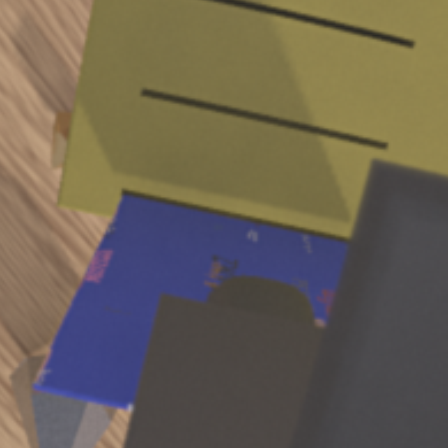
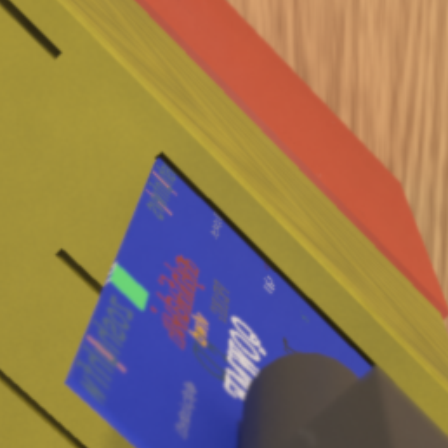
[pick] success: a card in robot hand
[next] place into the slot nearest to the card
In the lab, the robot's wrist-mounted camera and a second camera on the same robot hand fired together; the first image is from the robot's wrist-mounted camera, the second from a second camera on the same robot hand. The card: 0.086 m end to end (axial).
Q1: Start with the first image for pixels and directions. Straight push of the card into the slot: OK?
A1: Yes. It's lined up and straight, so guide it straight in.
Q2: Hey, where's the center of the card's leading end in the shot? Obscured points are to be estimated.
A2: x=243, y=222
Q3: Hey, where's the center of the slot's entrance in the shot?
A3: x=241, y=218
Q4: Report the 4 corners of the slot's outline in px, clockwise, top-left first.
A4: x=124, y=189, x=358, y=239, x=356, y=247, x=123, y=196
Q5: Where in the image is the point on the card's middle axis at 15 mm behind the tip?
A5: x=242, y=245
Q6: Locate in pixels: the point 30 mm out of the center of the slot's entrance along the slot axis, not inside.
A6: x=240, y=266
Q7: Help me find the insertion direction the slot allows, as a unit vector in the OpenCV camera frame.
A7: [0.01, -0.32, 0.95]
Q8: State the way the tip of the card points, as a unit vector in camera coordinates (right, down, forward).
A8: [0.01, -0.32, 0.95]
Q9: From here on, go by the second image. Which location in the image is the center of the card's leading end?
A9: x=277, y=277
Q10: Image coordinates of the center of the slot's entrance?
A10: x=278, y=273
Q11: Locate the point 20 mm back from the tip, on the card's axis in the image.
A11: x=277, y=322
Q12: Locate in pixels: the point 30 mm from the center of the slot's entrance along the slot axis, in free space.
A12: x=278, y=342
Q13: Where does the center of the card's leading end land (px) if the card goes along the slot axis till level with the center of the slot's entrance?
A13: x=277, y=272
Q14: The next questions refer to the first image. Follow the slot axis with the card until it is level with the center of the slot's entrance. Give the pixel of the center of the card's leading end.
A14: x=243, y=218
